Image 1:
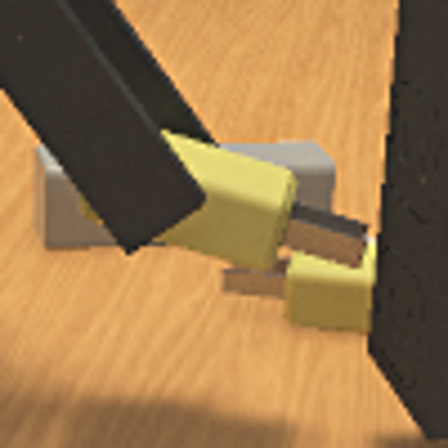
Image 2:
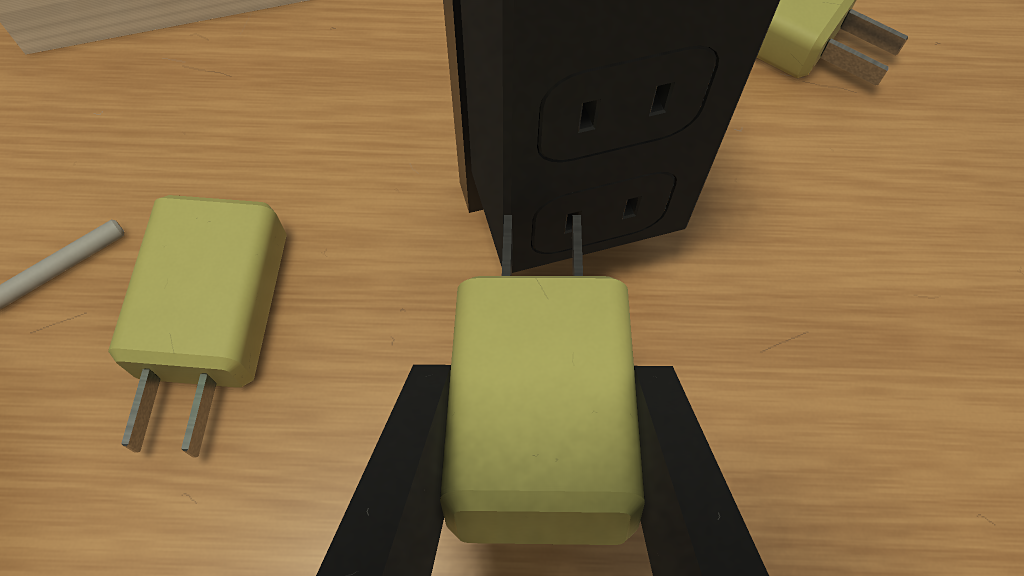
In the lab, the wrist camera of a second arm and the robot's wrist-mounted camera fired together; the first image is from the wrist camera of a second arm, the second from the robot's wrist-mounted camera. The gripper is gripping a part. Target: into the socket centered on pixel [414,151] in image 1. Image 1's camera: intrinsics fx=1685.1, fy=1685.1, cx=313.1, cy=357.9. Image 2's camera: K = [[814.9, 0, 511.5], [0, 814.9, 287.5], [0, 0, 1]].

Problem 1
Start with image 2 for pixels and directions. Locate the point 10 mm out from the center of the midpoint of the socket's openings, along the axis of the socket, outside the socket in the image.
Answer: (646, 156)
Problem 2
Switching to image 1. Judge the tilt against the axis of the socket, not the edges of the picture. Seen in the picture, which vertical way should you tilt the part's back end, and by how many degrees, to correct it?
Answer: Down, 17.4°
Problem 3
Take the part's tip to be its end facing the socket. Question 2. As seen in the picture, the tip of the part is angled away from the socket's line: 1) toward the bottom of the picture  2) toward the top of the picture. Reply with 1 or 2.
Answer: 1
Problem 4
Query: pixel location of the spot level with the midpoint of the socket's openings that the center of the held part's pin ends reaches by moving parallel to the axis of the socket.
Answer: (383, 246)
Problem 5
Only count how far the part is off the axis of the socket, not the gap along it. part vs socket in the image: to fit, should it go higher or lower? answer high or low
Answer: high
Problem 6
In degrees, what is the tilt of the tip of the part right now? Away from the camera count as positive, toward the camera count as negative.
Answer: -12.8°
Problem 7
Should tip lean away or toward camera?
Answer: away
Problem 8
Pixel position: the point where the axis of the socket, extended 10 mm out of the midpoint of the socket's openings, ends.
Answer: (365, 151)
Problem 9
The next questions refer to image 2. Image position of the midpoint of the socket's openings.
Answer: (625, 108)
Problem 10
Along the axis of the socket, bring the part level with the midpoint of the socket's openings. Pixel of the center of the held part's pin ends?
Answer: (535, 206)
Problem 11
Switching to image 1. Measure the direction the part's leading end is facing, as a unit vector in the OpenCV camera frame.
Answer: [0.96, 0.29, 0.05]
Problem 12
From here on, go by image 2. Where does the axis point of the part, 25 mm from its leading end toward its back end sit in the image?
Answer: (542, 334)
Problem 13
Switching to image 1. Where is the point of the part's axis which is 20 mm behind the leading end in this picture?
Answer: (273, 219)
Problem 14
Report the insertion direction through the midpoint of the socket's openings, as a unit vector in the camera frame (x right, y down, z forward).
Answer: [0.97, -0.03, 0.25]
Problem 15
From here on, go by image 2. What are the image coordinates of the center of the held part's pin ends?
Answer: (542, 225)
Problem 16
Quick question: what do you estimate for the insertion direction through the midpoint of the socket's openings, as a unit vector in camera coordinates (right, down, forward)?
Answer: [-0.28, -0.87, 0.40]
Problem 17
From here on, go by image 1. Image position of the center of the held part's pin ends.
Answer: (364, 246)
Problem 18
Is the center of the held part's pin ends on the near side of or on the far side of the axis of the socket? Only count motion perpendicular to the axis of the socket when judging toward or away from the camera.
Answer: far side
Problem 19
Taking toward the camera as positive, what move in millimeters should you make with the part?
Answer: 21.6 mm
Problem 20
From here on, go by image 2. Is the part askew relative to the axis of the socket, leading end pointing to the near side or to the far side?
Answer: far side
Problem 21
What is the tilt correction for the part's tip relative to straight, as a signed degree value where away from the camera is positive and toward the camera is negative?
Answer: -17.3°
